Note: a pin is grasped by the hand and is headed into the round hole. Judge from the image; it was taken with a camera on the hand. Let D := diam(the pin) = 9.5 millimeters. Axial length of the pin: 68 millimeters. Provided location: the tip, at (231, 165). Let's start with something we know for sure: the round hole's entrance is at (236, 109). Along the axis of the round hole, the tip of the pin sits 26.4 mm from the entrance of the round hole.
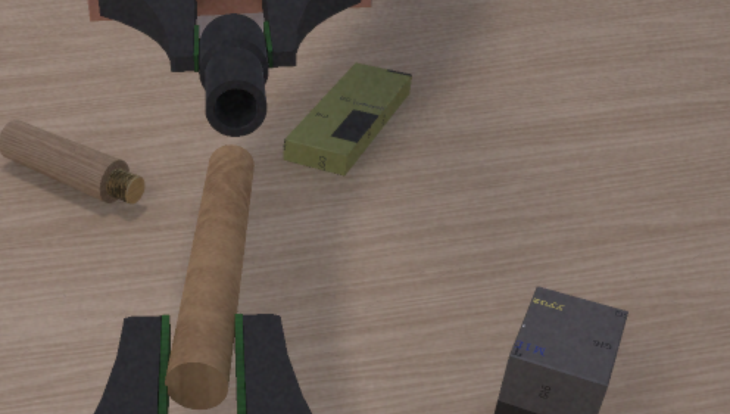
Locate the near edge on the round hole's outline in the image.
(235, 89)

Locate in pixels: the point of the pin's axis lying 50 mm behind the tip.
(208, 312)

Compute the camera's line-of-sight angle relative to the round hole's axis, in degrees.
26.1 degrees

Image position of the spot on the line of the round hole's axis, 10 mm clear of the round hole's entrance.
(237, 129)

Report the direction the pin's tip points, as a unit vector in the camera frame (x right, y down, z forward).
[0.12, -0.58, 0.81]

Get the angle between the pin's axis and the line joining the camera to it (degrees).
29.0 degrees

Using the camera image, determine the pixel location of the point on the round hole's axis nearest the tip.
(239, 165)

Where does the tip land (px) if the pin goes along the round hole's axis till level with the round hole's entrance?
(228, 108)

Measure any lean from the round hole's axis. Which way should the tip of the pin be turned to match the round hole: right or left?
Left

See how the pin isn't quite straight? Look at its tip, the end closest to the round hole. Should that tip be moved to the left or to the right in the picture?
Left

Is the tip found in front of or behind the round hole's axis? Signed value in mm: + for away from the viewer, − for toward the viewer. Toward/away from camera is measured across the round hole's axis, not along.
-0.3

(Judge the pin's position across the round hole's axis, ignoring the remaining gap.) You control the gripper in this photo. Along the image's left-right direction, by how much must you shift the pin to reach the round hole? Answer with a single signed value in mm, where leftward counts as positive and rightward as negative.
-1.6 mm

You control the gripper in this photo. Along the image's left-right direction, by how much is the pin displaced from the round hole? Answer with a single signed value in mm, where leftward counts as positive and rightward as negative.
+1.6 mm

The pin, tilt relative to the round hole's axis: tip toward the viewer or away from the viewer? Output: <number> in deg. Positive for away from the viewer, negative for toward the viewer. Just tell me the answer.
+0.9
